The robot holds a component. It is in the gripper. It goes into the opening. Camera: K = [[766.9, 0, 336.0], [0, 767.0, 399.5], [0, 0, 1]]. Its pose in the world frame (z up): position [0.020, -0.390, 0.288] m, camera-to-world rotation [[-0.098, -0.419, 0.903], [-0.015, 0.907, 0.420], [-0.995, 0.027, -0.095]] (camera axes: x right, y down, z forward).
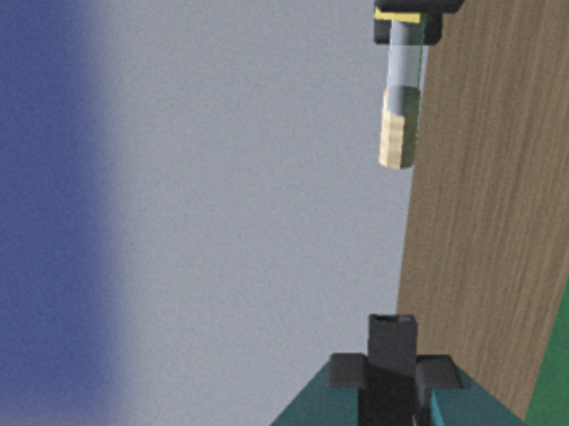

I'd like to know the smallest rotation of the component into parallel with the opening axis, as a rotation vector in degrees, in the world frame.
[1, 0, 22]
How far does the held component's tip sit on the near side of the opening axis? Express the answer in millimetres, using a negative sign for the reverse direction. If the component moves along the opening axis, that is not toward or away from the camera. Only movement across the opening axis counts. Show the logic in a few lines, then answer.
Leading end at (397,163), opening at (392,318)
Gap along the axis ≈ 30.8 mm
Pushed straight in, it lands at (392,319)
Its miss has a component of 1.3 px to the near side
Scale that way ≈ 0.89 px/mm
Offset = 1.3 / 0.89 = 1.5 mm
=> 1.5
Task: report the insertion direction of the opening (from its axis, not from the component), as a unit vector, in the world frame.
[-0.14, 0.99, 0.01]
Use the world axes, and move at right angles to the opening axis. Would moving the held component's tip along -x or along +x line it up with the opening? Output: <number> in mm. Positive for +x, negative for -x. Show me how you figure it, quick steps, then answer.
Move right ≈ 0.1 mm, along [-0.17, -0.02, -0.98]
Move to the far side ≈ 1.5 mm, along [0.97, 0.14, -0.17]
x: 0.1 × -0.17 + 1.5 × 0.97 = 1.4 mm
=> 1.4
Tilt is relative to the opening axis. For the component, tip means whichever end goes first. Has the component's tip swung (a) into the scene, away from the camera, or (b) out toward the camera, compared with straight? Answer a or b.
a
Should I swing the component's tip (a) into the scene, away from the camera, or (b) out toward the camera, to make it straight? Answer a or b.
b
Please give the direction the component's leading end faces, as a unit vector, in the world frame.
[0.23, 0.97, -0.01]
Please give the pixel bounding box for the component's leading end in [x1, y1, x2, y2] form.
[380, 156, 414, 169]
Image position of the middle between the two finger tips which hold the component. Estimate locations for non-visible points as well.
(412,27)
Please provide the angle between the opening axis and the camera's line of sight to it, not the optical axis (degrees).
80 degrees
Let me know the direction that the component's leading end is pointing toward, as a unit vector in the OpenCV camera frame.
[-0.03, 0.78, 0.62]
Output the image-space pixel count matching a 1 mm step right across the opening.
4.8
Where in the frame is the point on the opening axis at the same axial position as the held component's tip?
(397,163)
